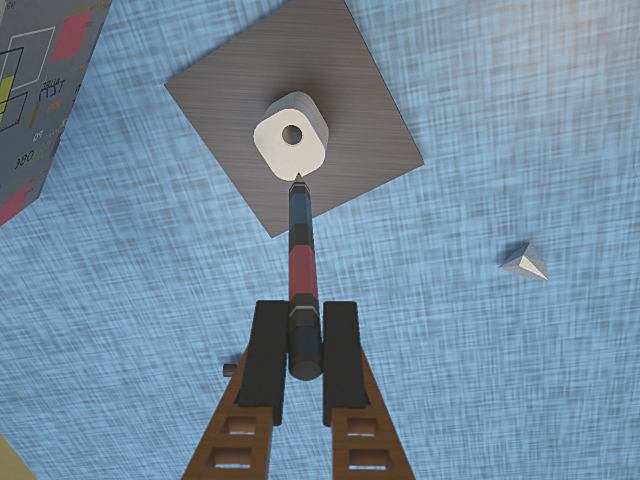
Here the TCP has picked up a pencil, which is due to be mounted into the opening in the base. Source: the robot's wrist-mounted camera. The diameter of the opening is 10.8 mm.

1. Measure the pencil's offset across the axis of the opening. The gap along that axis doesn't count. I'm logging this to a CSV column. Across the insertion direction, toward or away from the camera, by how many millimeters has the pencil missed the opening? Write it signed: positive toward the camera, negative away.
-2.7
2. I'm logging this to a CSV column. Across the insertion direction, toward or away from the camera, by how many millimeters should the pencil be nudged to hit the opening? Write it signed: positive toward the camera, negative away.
2.7
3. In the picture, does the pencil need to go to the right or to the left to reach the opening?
It needs to go to the left.
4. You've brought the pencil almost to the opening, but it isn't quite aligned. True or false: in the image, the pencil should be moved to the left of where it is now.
True
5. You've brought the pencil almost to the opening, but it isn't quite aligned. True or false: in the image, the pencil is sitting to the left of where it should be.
False
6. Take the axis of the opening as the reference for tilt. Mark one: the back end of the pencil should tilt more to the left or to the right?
left
